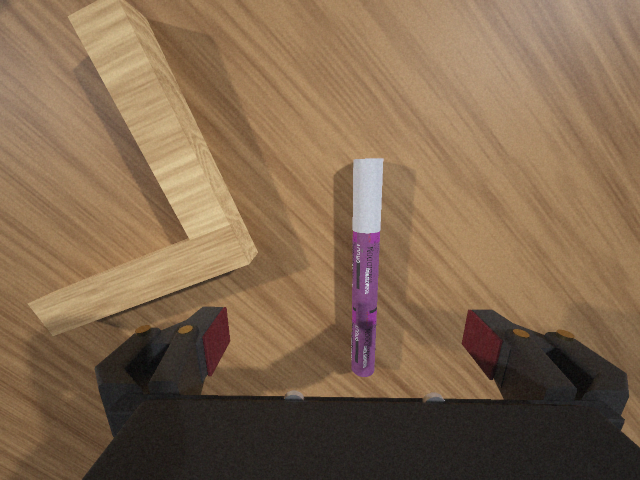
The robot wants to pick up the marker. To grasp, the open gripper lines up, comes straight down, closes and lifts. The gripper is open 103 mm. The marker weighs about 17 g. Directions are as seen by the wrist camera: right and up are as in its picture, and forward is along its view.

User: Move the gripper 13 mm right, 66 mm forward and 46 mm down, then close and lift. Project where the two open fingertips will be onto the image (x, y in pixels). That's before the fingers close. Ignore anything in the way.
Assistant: [281, 359] and [429, 361]

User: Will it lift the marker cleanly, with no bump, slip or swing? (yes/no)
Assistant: yes

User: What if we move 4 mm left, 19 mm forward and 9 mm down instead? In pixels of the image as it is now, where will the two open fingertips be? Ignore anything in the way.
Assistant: [233, 329] and [434, 331]

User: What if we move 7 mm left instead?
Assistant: [213, 324] and [448, 326]

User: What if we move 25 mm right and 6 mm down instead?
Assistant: [286, 336] and [522, 339]
